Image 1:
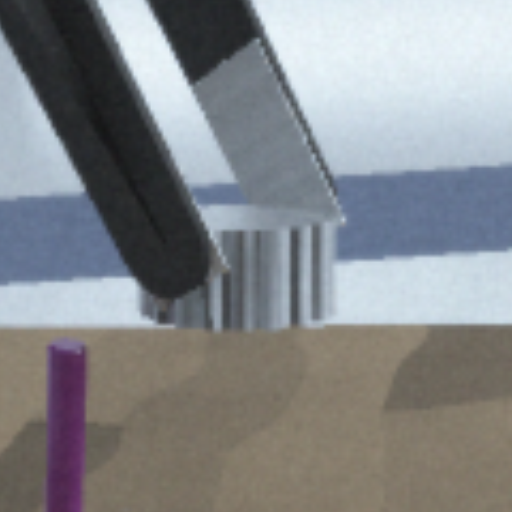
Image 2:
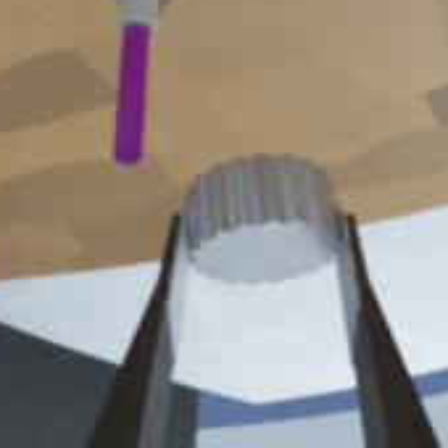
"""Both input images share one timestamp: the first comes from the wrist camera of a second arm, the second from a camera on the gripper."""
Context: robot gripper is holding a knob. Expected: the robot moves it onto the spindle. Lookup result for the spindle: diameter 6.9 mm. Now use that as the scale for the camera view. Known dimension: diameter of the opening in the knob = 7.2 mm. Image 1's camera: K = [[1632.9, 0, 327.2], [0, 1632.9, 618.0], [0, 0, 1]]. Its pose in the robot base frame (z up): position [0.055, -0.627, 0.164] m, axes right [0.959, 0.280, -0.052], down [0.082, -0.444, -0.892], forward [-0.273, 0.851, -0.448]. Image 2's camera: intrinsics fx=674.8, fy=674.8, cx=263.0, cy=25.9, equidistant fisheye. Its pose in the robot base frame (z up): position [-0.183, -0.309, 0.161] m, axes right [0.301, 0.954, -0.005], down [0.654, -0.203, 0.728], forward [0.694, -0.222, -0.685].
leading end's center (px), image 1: (237, 312)
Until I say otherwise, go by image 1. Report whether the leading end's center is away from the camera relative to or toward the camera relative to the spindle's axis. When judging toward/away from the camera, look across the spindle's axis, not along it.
away
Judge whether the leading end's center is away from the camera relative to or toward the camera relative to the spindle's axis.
away
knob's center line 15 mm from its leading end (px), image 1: (236, 228)
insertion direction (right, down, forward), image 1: [-0.10, 0.87, 0.49]
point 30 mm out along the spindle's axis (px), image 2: (122, 289)
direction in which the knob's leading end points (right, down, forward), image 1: [-0.01, 0.93, 0.36]
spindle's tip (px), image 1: (67, 343)
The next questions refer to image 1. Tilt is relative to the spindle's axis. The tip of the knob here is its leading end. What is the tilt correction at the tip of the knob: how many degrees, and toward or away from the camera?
8° away from the camera
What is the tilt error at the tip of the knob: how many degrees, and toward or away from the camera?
8° toward the camera
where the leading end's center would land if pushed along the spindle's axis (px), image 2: (258, 180)
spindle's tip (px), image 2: (127, 159)
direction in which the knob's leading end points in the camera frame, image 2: [-0.11, -0.72, 0.68]
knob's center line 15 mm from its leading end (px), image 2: (265, 248)
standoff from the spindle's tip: 3.1 mm
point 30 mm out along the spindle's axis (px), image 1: (71, 170)
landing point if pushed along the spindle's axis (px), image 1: (236, 328)
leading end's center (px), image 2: (258, 192)
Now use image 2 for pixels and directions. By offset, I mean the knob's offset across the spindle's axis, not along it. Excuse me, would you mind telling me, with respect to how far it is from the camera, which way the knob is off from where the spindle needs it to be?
Too far from the camera
